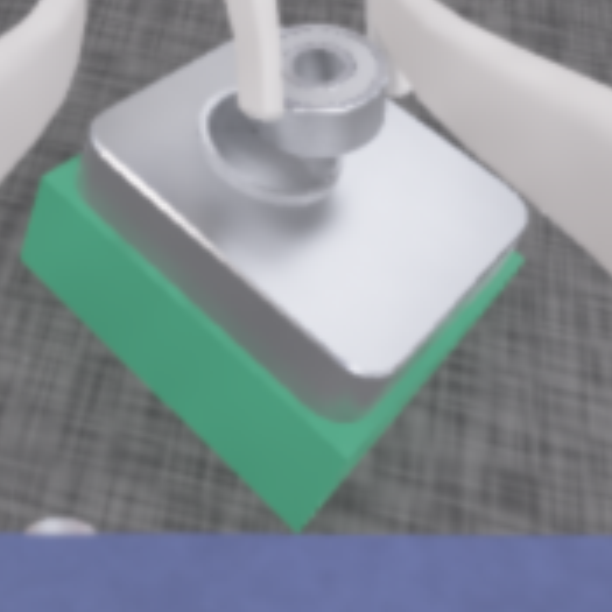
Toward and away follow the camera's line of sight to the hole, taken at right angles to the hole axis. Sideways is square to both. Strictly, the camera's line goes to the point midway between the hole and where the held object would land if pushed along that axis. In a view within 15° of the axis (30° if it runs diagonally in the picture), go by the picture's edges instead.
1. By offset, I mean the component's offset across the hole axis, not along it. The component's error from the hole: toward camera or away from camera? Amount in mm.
Away from camera, 4.3 mm.
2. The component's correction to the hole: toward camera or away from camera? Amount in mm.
Toward camera, 4.3 mm.
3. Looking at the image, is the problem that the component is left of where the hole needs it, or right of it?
It's right of it.
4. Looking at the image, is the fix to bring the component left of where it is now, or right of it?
The fix is to bring it left.
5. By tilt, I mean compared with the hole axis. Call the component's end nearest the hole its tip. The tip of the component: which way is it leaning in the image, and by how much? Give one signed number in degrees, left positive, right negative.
-18°
